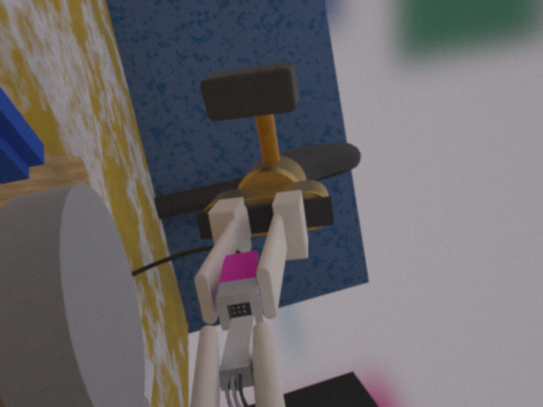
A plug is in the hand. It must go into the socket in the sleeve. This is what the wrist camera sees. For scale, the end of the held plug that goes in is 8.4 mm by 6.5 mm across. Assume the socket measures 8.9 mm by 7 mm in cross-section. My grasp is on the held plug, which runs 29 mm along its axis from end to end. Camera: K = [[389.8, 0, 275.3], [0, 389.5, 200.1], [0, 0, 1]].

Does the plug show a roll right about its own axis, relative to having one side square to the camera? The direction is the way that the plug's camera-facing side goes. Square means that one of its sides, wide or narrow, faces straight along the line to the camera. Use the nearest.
No
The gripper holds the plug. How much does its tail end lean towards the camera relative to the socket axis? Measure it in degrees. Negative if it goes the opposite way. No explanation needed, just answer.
-0.7
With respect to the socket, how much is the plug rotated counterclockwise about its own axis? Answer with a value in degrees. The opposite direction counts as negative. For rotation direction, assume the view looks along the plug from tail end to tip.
3.2
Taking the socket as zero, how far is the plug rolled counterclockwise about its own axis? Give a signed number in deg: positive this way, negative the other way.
3.2
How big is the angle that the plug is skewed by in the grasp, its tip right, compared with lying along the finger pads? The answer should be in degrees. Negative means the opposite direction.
7.8
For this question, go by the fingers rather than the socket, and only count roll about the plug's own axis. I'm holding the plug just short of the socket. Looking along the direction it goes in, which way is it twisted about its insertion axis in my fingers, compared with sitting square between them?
Counterclockwise
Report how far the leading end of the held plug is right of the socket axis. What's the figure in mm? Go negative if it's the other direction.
2.1
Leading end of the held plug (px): (244, 324)
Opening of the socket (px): (239, 311)
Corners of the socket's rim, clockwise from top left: (226, 305), (249, 301), (252, 317), (229, 321)
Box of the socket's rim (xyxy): [226, 301, 252, 321]
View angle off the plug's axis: 33.1°
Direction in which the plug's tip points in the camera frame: [0.02, -0.26, 0.97]
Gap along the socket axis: 8.5 mm
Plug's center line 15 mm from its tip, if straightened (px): (243, 349)
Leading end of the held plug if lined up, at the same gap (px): (238, 323)
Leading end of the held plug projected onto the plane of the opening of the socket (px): (245, 311)
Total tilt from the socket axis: 4.1°
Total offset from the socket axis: 2.1 mm
